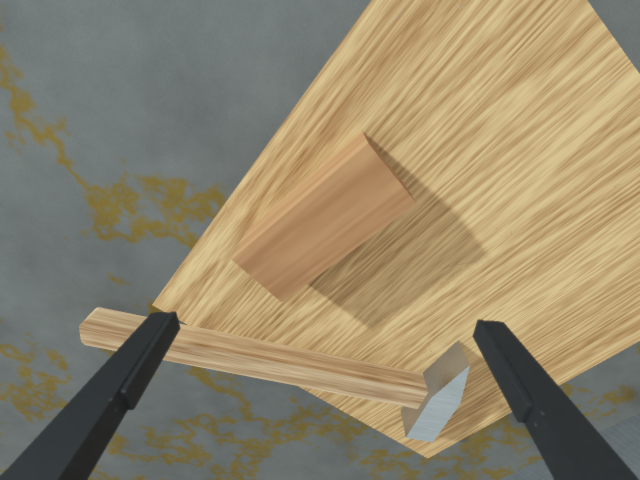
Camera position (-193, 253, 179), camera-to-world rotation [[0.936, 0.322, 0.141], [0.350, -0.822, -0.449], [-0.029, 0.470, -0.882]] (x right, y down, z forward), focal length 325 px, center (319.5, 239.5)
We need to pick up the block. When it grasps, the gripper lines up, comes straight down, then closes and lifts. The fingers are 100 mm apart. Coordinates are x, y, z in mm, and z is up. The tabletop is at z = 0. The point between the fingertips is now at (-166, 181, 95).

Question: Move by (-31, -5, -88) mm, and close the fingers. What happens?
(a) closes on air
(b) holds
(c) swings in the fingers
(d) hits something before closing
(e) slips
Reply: d

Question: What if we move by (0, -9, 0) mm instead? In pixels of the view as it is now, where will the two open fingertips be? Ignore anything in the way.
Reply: (175, 337) and (460, 345)

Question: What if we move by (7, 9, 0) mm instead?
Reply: (203, 306) and (509, 314)
